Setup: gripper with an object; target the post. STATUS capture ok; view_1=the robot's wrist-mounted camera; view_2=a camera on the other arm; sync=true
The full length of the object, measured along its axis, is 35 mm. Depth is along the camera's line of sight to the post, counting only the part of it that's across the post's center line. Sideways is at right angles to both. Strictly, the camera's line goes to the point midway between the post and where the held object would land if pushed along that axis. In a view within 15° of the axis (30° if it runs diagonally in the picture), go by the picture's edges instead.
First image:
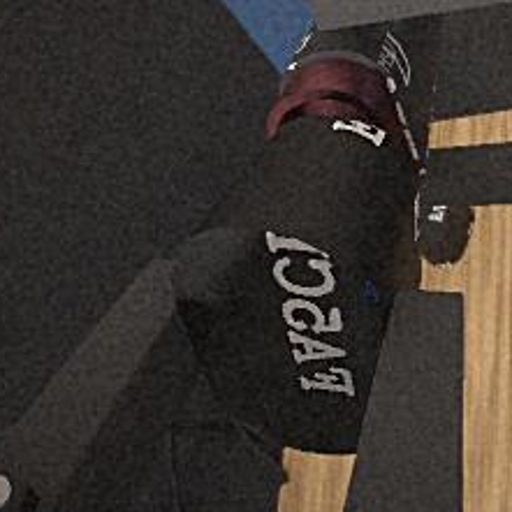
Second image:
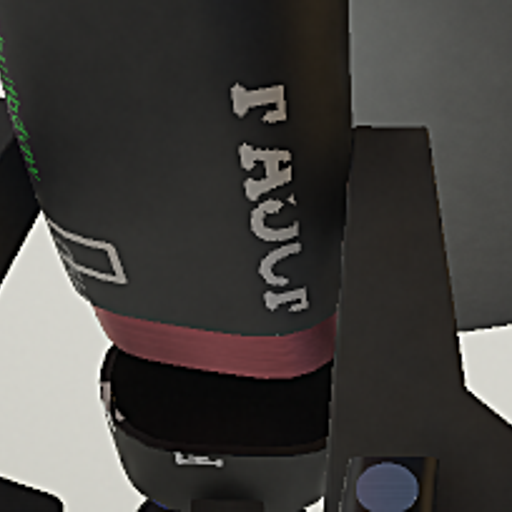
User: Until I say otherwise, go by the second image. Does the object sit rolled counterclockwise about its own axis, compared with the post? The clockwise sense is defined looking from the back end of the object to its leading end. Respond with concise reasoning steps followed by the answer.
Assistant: Across its leading end, its midline runs from (100, 373) to (358, 384)
Matched to the post, that would run from (106, 349) to (360, 408)
So it's rolled about 14° clockwise
Answer: No

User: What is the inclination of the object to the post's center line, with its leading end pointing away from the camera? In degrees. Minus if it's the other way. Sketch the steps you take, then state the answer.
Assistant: Leading end at (229, 384)
30 mm back along its center line: (229, 447)
If it were straight, that would be at (254, 452)
The difference has a component of 9.6 px away from the camera
At about 3.81 px/mm, that's 9.6 / 3.81 = 2.5 mm
Its back end leans asin(2.5 / 30) = 5° that way, so its leading end points toward the camera
Answer: -5
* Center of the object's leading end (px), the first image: (341, 229)
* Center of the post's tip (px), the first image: (341, 173)
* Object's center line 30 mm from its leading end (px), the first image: (293, 340)
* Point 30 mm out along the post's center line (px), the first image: (311, 279)
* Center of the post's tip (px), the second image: (221, 309)
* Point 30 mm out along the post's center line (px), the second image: (247, 398)
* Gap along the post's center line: 18.5 mm
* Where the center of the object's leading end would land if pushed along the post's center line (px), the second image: (211, 326)
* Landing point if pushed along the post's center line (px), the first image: (357, 168)

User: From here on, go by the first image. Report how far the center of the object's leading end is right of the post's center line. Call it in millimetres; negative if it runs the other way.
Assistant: 3.0

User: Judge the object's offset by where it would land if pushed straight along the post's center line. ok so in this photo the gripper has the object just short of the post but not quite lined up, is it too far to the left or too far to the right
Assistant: too far to the right

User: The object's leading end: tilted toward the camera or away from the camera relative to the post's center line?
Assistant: Away
